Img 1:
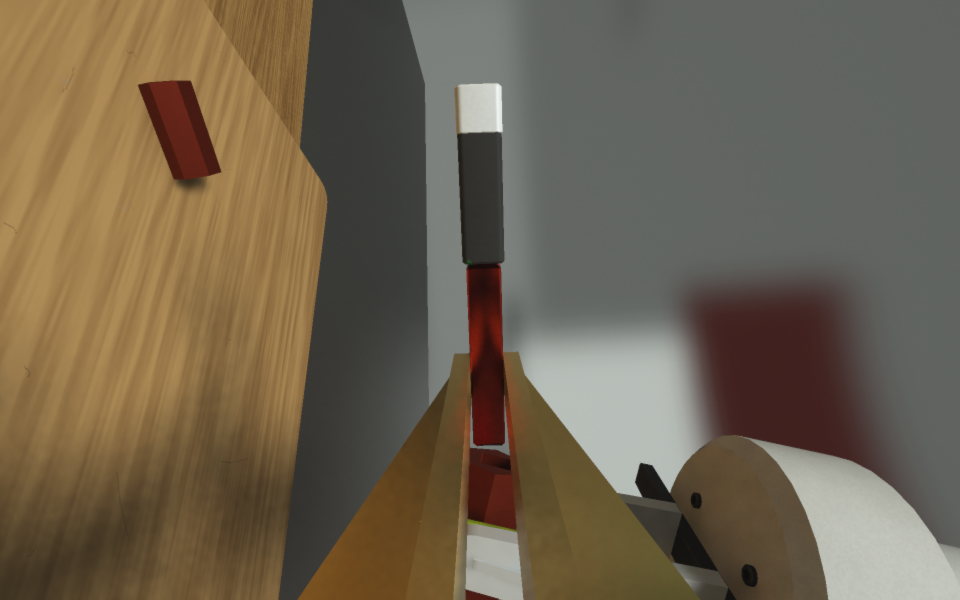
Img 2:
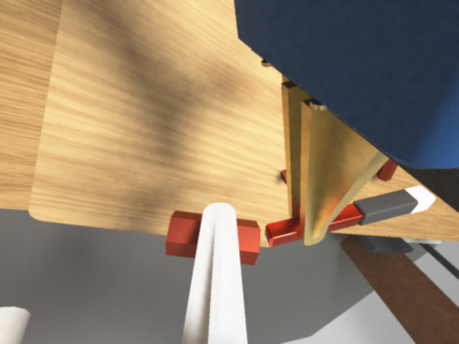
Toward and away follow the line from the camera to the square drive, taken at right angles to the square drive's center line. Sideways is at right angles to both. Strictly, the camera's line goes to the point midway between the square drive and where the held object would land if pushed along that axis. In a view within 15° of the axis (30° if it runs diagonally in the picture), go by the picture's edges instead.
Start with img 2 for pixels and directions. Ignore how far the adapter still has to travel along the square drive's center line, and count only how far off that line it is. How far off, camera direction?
0.9 mm too close to the camera.
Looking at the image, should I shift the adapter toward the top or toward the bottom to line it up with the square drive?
Shift it toward the top of the image.
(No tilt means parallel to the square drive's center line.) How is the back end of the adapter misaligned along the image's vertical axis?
Tilted up
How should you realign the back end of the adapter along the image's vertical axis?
Tilt it down
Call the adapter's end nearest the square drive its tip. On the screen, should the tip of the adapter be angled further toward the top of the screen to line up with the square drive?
Yes
